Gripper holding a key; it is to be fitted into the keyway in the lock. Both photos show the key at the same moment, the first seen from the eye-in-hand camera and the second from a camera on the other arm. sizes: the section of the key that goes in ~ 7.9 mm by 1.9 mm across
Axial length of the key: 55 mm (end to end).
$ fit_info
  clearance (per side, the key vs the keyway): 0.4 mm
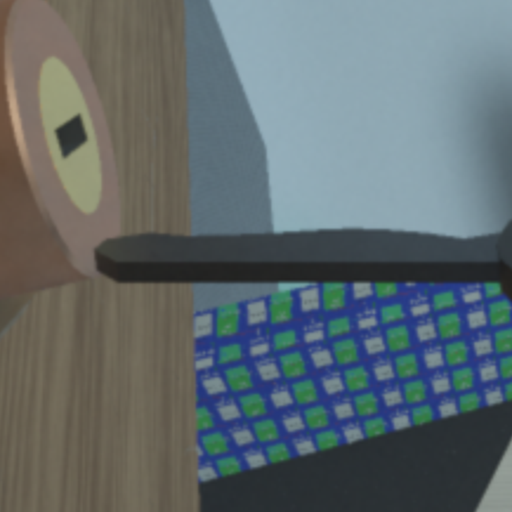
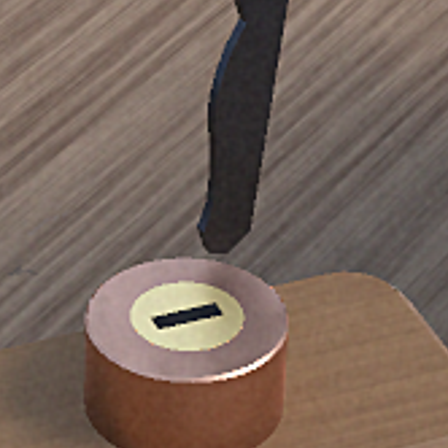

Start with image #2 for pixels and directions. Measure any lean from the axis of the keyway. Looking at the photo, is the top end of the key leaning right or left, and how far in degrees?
Right, 6°
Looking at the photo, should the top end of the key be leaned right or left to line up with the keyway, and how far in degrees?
Left, 6°
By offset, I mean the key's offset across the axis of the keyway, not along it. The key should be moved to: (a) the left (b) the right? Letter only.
a
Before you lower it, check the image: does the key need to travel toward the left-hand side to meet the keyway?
Yes
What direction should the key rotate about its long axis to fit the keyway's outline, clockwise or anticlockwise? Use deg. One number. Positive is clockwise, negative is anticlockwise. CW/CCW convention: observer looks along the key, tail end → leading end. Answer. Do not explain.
3
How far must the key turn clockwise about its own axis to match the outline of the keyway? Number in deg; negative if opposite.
3
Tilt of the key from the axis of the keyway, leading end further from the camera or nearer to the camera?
nearer
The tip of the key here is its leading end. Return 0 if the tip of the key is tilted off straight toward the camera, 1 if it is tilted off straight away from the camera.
0
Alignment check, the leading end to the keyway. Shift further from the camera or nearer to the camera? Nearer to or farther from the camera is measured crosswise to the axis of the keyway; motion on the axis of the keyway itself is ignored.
nearer
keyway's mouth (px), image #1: [71, 135]
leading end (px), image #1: [101, 254]
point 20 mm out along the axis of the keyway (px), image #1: [305, 86]
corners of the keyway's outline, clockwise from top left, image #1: [53, 130], [79, 112], [88, 140], [62, 160]
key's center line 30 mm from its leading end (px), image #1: [466, 254]
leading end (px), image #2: [215, 250]
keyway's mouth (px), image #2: [187, 316]
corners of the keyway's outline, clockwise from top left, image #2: [150, 317], [215, 302], [223, 314], [158, 330]
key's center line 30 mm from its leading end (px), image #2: [253, 18]
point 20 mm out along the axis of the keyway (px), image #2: [192, 179]
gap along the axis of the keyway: 2 mm
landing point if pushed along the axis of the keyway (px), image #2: [215, 262]
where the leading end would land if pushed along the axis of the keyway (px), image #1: [79, 259]
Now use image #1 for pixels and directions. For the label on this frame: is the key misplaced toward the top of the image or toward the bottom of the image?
Bottom
